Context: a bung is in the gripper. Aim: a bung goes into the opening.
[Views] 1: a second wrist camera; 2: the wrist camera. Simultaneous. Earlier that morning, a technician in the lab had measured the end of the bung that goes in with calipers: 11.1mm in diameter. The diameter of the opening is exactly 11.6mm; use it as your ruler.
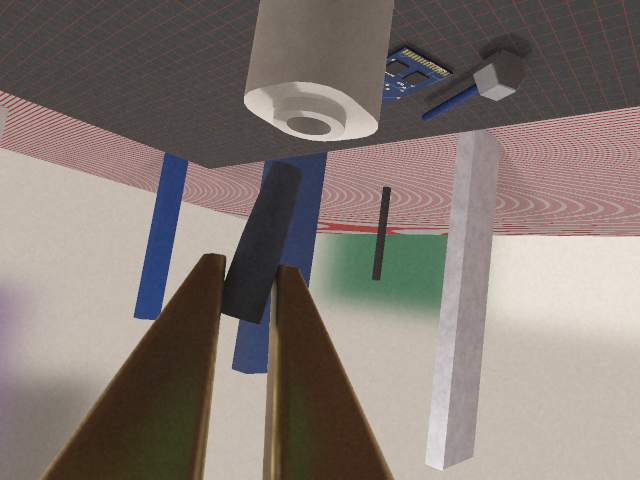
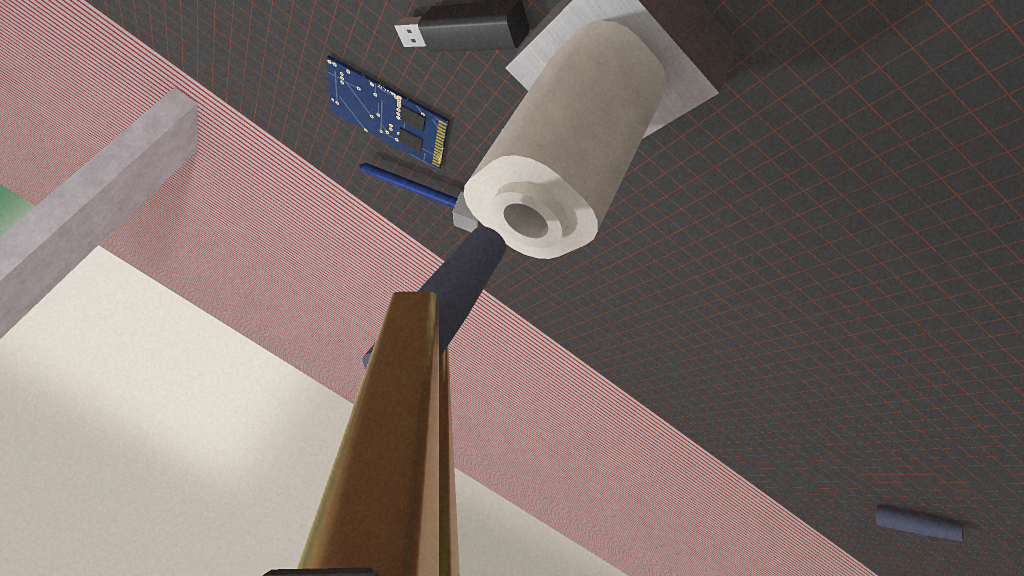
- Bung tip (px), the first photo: (287, 168)
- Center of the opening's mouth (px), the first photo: (308, 126)
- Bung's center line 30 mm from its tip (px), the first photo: (250, 279)
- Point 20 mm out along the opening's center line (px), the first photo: (297, 202)
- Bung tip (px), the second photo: (489, 241)
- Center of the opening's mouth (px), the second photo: (525, 221)
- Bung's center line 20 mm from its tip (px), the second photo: (444, 302)
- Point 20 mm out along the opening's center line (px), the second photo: (488, 286)
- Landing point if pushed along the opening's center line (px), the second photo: (509, 207)
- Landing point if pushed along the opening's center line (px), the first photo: (293, 128)

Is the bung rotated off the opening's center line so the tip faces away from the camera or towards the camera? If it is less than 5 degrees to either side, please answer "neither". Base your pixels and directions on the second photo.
Away

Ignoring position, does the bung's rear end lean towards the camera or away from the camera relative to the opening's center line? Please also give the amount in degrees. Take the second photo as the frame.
Towards, 9 degrees

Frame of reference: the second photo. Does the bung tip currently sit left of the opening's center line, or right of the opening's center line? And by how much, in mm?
Left, 4.9 mm

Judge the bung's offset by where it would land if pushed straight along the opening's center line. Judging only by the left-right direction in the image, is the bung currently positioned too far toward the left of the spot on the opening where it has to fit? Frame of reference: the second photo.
Yes

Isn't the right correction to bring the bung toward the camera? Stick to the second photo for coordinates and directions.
No

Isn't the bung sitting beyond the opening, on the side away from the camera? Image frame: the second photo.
No

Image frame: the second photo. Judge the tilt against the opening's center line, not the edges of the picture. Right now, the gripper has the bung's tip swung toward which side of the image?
Right

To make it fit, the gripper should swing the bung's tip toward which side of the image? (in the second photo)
Left
